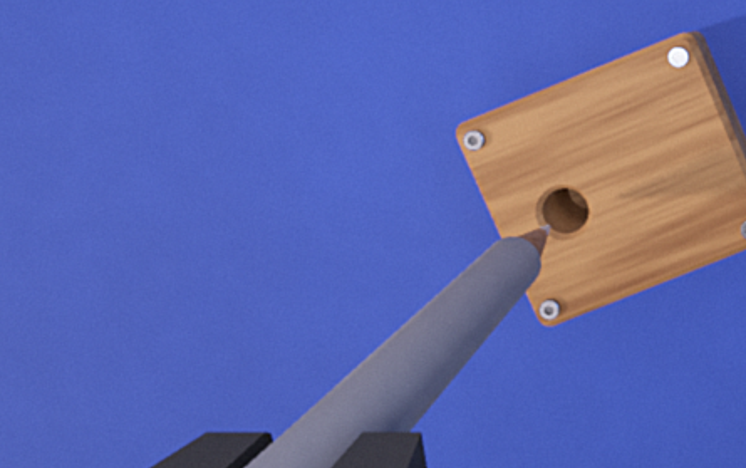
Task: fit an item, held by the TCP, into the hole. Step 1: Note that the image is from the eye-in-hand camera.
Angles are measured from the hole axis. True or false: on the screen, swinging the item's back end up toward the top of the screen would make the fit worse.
False
